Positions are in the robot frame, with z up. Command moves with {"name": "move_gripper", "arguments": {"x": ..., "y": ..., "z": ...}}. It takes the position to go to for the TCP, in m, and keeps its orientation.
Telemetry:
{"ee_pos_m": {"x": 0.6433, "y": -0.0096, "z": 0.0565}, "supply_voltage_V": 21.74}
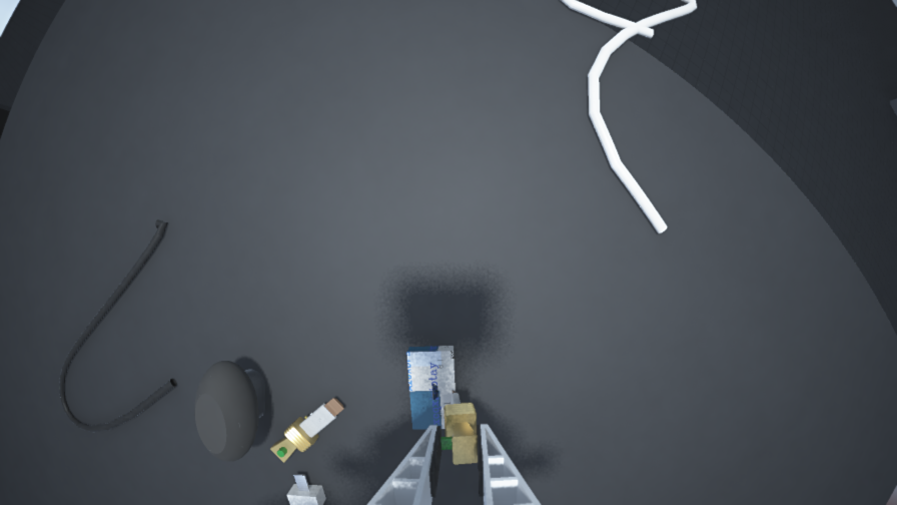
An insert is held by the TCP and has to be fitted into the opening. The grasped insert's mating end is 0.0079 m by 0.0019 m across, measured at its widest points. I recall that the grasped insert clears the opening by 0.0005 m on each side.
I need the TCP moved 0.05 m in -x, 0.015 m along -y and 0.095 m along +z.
{"name": "move_gripper", "arguments": {"x": 0.5933, "y": -0.0246, "z": 0.1515}}
